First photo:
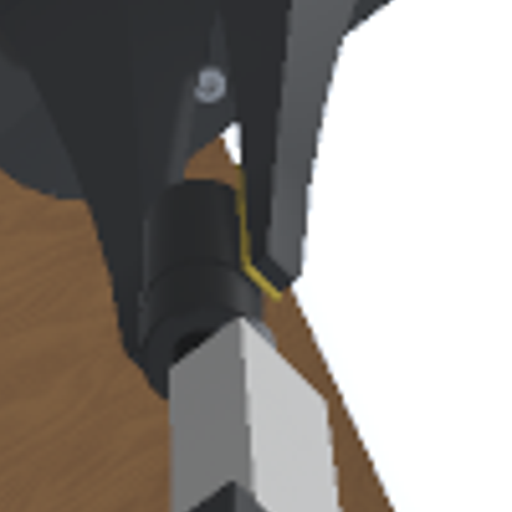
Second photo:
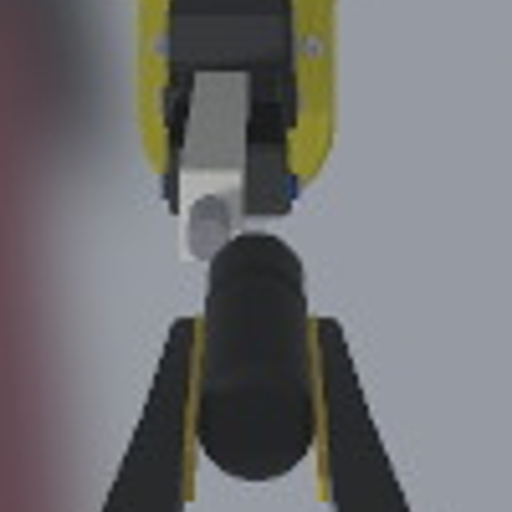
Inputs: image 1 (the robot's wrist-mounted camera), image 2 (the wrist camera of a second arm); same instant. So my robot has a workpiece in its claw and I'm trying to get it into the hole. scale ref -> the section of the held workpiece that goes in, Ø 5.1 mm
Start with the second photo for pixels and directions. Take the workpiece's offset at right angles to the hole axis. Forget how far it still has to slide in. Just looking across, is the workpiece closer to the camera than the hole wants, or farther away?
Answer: closer
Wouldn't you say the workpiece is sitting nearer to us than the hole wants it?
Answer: Yes
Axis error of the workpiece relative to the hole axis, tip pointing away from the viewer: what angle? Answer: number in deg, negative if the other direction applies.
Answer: -1.7
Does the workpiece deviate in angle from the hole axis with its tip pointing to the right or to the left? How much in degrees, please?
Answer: left, 0.5 deg
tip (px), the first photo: (244, 344)
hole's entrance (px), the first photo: (203, 359)
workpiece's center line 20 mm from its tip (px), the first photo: (255, 481)
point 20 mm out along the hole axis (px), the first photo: (206, 487)
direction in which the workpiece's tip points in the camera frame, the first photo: [-0.03, -0.48, 0.88]
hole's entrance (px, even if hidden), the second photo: (256, 279)
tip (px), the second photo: (207, 240)
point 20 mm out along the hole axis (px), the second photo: (256, 196)
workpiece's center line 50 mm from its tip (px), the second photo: (222, 92)
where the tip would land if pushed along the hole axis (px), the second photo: (205, 266)
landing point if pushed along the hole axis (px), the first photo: (242, 310)
